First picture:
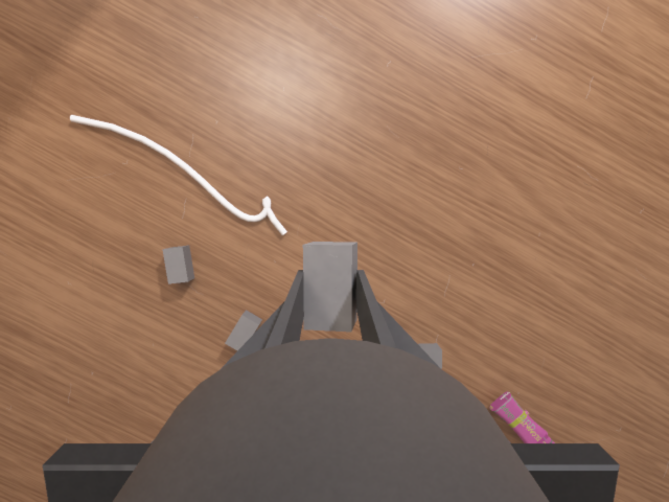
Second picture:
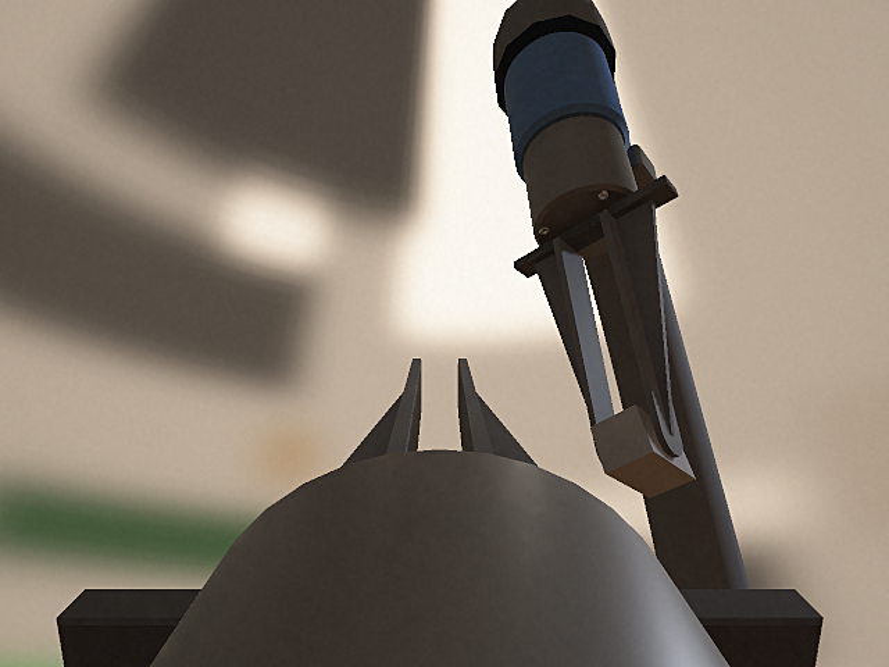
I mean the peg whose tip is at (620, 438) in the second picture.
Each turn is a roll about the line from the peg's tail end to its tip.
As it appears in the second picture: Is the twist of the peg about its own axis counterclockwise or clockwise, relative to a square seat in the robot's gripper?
Counterclockwise
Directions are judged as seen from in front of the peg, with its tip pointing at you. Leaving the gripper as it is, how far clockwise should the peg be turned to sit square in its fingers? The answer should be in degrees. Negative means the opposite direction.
10
